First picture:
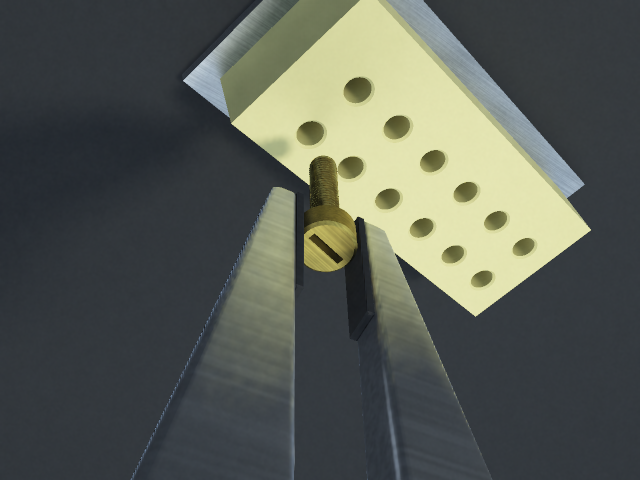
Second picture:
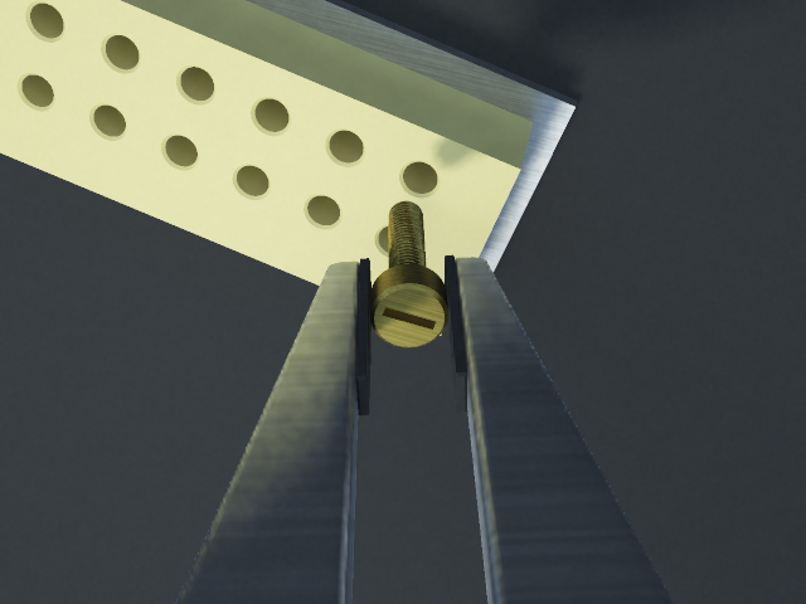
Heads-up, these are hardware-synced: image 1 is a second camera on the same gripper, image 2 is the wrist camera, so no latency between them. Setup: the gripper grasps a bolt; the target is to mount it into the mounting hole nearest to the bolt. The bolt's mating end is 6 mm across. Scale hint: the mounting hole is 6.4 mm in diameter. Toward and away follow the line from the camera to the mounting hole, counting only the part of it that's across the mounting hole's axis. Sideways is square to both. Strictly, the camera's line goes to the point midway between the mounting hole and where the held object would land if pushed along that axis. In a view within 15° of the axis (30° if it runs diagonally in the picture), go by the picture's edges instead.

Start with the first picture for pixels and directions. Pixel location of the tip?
[323, 167]

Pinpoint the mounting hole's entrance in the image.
[310, 134]

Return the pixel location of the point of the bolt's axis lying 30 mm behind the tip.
[326, 246]

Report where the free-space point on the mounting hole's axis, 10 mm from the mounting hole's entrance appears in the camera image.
[320, 158]

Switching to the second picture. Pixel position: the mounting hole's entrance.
[419, 179]

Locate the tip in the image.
[405, 215]

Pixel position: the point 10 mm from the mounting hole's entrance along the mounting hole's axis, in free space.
[408, 205]

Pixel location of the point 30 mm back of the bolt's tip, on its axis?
[409, 315]

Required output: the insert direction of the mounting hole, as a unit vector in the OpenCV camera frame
[0.21, -0.55, 0.81]

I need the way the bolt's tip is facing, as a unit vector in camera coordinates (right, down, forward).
[-0.02, -0.55, 0.83]

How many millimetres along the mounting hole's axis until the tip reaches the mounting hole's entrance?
13.5 mm

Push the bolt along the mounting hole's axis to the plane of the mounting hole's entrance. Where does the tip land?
[420, 179]

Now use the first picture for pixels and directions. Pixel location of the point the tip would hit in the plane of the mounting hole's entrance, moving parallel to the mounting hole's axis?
[310, 134]

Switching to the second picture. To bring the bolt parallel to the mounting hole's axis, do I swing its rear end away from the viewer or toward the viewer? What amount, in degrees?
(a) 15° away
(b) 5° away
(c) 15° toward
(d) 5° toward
b

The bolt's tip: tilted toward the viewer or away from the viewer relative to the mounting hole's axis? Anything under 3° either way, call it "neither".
away

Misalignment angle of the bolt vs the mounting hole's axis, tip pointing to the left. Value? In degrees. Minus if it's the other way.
+12

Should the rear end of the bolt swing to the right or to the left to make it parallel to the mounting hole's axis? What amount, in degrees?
left, 12°

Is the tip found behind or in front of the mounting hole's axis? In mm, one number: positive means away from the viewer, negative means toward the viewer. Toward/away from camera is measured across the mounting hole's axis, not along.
0.0

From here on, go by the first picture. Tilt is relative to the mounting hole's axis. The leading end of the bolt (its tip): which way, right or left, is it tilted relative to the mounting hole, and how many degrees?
Right, 9°
